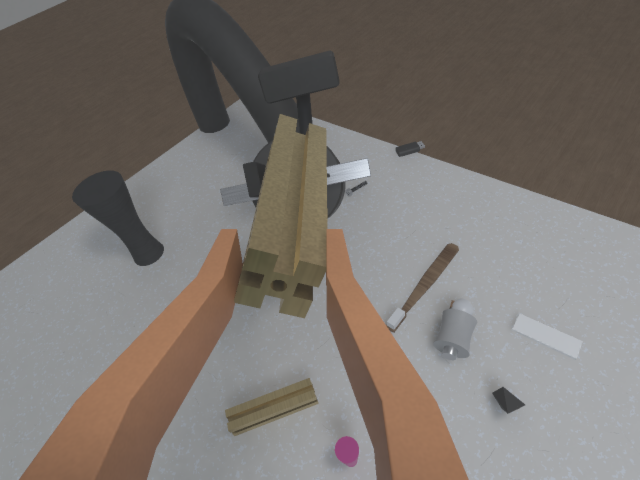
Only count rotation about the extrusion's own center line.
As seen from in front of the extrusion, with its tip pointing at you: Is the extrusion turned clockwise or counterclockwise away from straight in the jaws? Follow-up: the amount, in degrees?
18° counterclockwise
